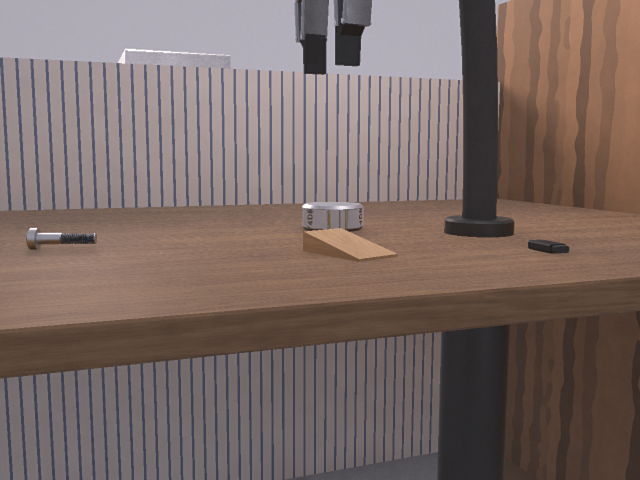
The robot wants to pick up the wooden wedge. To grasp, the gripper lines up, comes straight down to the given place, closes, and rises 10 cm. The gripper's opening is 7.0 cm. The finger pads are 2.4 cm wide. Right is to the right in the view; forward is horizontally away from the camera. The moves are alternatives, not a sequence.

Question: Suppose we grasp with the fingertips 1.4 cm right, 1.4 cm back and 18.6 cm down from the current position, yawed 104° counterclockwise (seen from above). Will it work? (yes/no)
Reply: yes

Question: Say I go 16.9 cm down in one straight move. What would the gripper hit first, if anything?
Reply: Nothing

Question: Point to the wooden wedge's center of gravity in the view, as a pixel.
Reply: (342, 245)

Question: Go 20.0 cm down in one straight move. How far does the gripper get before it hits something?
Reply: About 17.9 cm

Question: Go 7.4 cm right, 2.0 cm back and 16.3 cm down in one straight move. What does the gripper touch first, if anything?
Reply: Nothing

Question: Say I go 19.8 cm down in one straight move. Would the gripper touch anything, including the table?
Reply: Yes.

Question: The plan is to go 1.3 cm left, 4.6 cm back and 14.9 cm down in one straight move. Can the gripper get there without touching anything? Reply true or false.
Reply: true
